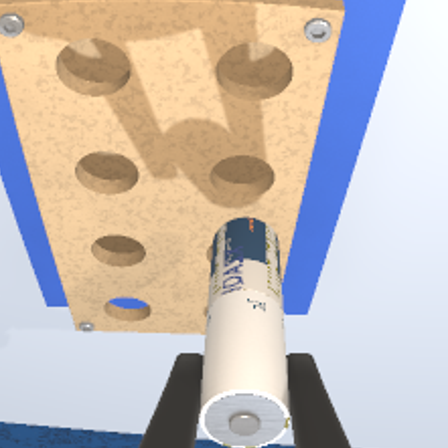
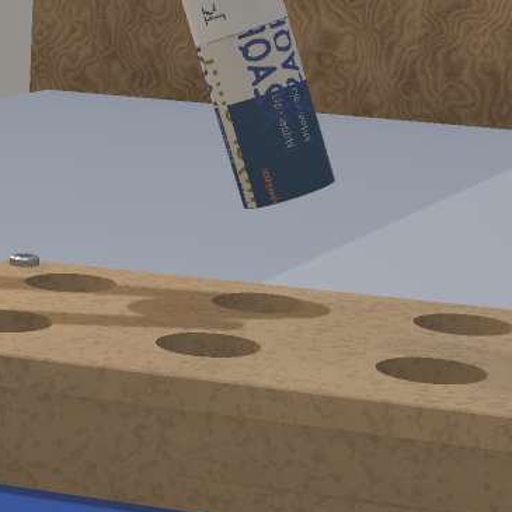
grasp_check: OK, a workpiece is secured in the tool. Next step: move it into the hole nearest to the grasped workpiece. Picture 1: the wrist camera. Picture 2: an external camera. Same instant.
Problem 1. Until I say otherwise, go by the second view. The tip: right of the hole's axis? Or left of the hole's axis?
right
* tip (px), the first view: [245, 244]
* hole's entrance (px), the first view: [242, 177]
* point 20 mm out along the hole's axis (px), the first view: [242, 231]
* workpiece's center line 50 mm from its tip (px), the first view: [244, 370]
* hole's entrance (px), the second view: [259, 302]
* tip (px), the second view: [289, 195]
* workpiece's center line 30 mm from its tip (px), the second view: [245, 46]
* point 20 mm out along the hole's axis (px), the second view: [267, 202]
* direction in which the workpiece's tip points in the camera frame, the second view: [0.31, 0.94, 0.16]
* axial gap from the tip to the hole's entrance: 21.6 mm
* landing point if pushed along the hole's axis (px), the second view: [281, 303]
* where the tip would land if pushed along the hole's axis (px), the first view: [245, 187]
